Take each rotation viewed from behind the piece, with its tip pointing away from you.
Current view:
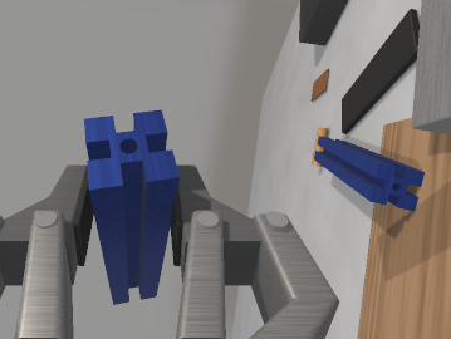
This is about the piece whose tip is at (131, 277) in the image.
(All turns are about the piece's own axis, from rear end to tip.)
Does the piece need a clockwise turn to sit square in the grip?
Yes
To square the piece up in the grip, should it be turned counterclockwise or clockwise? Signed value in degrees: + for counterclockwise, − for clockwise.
-10
